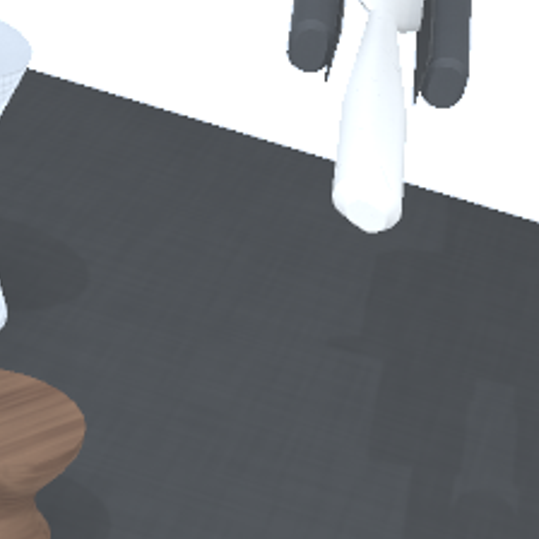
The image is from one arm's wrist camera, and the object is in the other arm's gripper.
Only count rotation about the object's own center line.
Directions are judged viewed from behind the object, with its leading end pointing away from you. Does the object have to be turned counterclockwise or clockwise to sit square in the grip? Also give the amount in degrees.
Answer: Clockwise, 22.4 degrees
